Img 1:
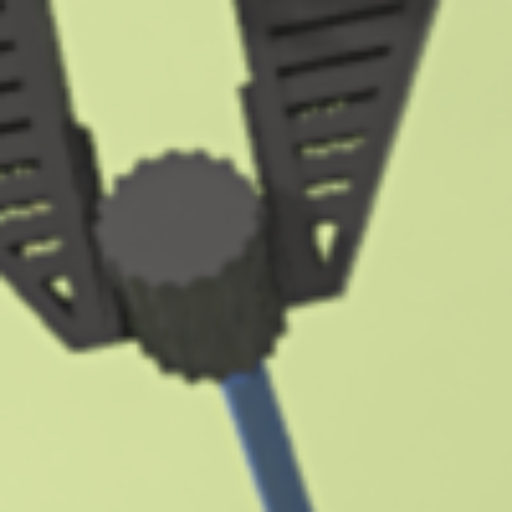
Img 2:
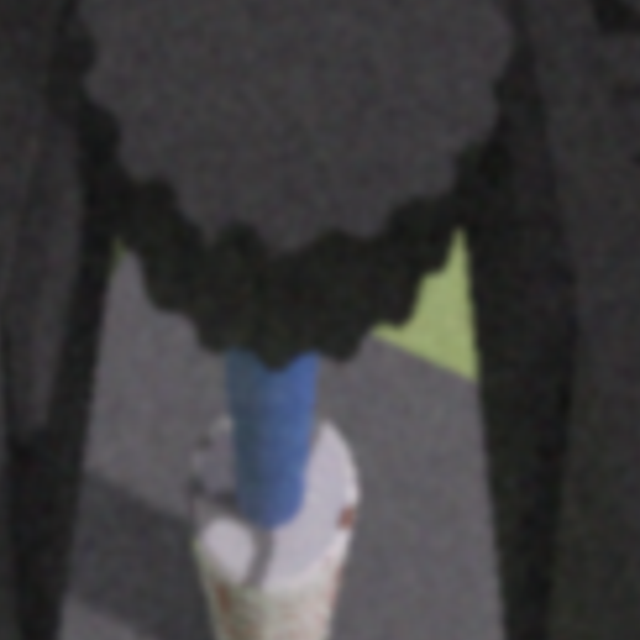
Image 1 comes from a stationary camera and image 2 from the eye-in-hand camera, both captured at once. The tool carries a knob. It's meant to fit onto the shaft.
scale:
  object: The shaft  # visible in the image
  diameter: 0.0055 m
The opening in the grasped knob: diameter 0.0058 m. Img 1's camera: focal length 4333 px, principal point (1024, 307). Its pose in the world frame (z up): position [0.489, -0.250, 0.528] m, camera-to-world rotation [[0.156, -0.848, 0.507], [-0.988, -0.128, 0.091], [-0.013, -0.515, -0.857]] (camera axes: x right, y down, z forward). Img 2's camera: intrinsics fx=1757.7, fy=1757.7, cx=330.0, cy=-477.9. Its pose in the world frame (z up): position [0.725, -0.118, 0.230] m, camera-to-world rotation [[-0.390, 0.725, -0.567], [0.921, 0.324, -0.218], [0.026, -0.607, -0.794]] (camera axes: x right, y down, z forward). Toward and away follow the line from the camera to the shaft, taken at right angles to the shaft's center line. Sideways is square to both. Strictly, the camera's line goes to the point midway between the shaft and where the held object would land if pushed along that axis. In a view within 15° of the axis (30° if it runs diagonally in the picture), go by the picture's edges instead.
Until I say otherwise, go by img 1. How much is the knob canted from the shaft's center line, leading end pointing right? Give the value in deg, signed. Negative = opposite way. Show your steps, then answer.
Leading end at (213, 317)
10 mm back along its center line: (195, 266)
If it were straight, that would be at (196, 266)
The difference has a component of 0.8 px left
At about 10.06 px/mm, that's 0.8 / 10.06 = 0.1 mm
Its upper end leans asin(0.1 / 10) = 1° that way, so its leading end points right
Answer: 1

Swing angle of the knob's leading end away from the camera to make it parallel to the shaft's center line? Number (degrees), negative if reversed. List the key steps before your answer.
Leading end at (213, 317)
10 mm back along its center line: (195, 266)
If it were straight, that would be at (196, 266)
The difference has a component of 0.1 px toward the camera
At about 8.28 px/mm, that's 0.1 / 8.28 = 0.0 mm
Its upper end leans asin(0.0 / 10) = 0° that way
Answer: 0

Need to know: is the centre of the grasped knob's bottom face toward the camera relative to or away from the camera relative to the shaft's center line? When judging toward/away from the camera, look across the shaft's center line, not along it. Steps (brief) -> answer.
Img 1: leading end at (213, 317), shaft at (238, 359)
Img 2: leading end at (288, 182), shaft at (270, 290)
Let g be the gap along the axis, d the offset away from img 1's camera, and s the offset to the right in img 1
s ≈ -1.1 mm
In img 1 it looks 4.9 mm out along the axis: 0.53 g + 0.85 d = 4.9
In img 2 it looks 4.6 mm out along the axis: 0.24 g - 0.97 d - 0.09 s = 4.6
Solving: g = 11.9 mm, d = -1.7 mm
Answer: Toward

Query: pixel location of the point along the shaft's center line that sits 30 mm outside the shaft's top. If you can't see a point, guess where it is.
(187, 207)

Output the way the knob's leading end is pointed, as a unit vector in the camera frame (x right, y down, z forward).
[0.02, 0.51, 0.86]

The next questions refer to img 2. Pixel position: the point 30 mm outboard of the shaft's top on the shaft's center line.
(269, 86)

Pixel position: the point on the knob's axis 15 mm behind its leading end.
(294, 66)

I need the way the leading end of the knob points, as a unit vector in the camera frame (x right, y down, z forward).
[-0.03, 0.61, 0.79]

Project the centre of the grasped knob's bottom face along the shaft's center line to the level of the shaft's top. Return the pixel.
(287, 253)

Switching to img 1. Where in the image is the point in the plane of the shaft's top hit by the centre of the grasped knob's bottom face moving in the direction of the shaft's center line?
(233, 375)
